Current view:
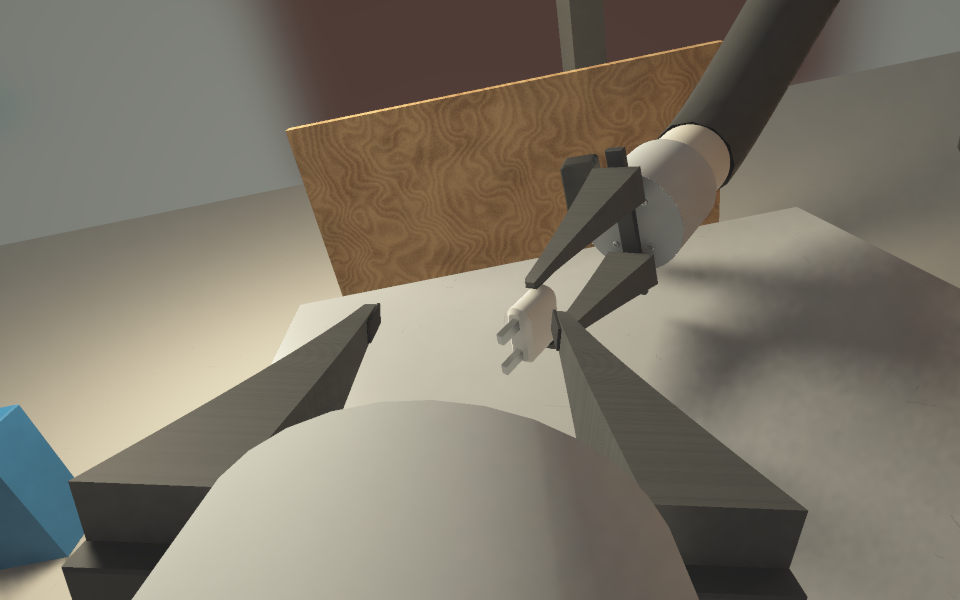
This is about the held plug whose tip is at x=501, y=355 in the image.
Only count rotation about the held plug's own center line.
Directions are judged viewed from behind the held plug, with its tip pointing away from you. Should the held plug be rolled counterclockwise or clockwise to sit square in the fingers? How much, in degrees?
clockwise, 11 degrees

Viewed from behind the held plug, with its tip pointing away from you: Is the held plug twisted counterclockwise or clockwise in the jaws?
counterclockwise
